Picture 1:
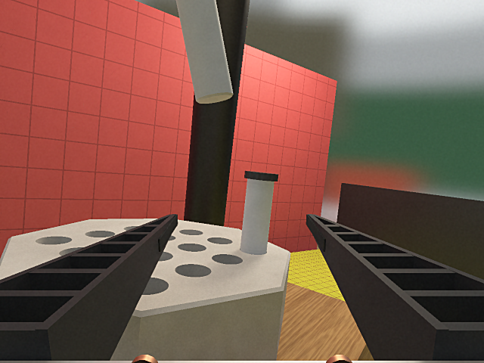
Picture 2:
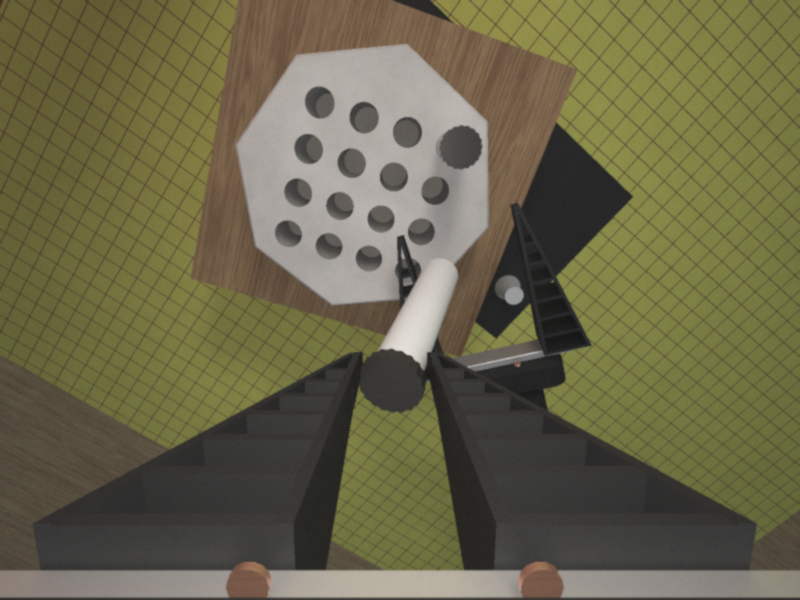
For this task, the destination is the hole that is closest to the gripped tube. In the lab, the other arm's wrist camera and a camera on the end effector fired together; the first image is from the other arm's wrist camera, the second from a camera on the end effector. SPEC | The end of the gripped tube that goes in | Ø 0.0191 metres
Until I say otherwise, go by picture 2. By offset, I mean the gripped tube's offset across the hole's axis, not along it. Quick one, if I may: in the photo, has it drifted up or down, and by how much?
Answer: Down, 6 mm
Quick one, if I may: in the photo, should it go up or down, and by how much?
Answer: Up, 6 mm
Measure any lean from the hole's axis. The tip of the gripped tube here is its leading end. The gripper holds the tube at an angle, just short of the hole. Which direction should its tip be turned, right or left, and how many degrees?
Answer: Left, 15 degrees
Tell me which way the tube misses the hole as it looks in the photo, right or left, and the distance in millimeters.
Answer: Right, 6 millimeters
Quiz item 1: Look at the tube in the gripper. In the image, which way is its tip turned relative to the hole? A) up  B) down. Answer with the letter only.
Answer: A
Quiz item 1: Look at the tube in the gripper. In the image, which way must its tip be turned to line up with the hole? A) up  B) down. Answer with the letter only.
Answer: B
